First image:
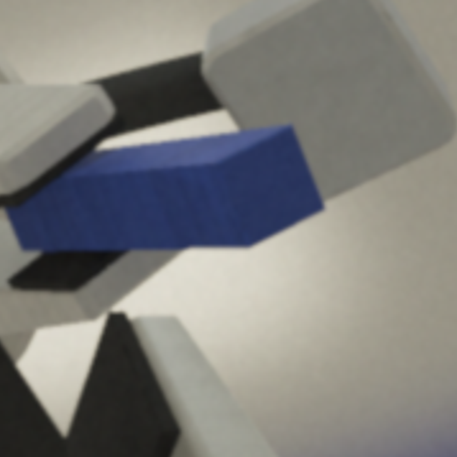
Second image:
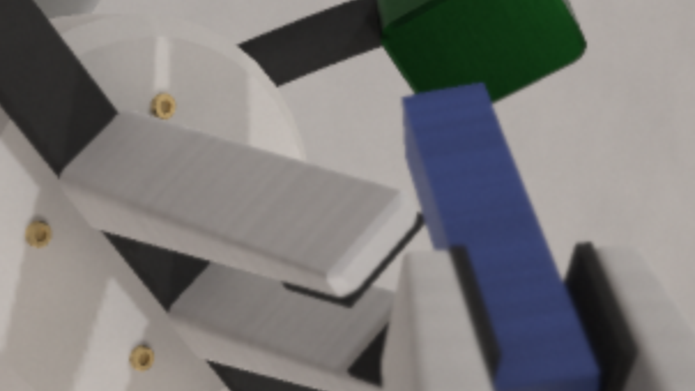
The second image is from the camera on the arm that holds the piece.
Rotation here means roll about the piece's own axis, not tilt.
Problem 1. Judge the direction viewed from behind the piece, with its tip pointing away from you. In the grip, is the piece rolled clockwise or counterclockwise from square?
counterclockwise
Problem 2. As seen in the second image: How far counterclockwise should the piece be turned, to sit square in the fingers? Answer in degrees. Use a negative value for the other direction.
-11
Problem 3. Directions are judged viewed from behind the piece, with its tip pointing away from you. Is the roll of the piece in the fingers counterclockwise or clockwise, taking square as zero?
counterclockwise
